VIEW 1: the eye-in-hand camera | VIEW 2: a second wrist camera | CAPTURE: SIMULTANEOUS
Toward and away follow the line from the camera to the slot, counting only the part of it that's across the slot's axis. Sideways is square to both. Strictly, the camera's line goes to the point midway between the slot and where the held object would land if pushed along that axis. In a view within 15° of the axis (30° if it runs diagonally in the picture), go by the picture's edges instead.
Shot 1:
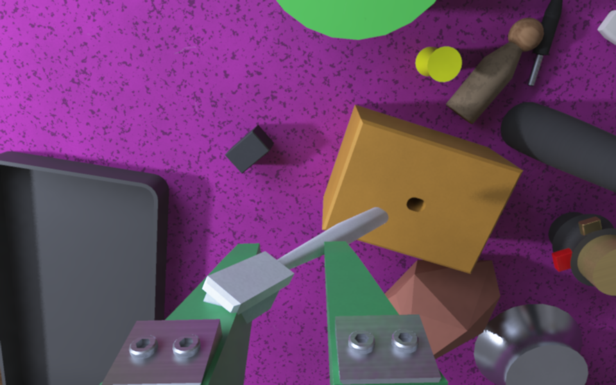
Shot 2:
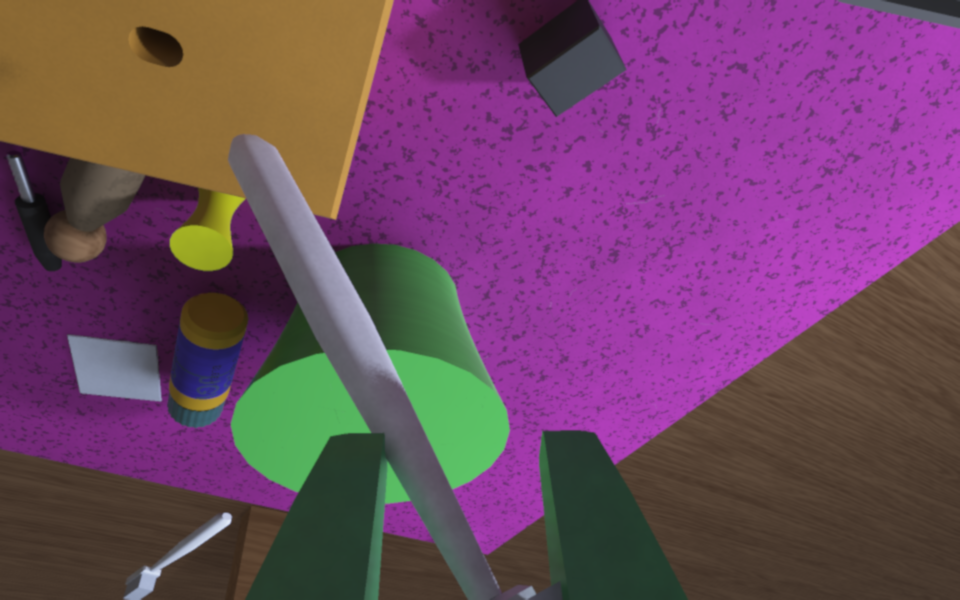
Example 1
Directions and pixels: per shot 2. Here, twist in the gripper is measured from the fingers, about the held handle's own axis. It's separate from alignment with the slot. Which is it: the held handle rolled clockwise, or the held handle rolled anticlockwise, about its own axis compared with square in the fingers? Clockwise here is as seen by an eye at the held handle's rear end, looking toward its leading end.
Clockwise
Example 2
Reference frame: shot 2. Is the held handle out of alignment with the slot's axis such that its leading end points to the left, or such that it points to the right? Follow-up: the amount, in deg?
Left, 28 deg
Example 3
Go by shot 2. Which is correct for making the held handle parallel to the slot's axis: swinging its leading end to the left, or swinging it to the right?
Right
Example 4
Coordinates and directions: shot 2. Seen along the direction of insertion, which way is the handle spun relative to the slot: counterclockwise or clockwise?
It's spun clockwise.
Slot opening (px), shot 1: (416, 204)
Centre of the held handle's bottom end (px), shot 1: (382, 214)
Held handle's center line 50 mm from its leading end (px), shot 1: (337, 237)
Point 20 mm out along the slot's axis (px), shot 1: (423, 219)
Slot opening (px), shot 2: (156, 47)
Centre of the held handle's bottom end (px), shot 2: (246, 143)
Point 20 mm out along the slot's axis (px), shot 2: (126, 95)
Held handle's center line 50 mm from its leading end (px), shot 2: (357, 354)
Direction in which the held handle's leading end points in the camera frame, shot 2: [-0.50, -0.74, 0.45]
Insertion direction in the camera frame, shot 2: [-0.07, -0.72, 0.69]
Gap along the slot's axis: 27 mm
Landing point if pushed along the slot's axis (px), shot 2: (269, 74)
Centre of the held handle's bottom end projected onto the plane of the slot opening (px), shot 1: (376, 194)
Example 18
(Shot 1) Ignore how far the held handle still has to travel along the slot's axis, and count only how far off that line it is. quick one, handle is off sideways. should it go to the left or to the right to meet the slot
to the right
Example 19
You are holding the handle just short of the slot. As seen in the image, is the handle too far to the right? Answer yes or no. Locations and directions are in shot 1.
No
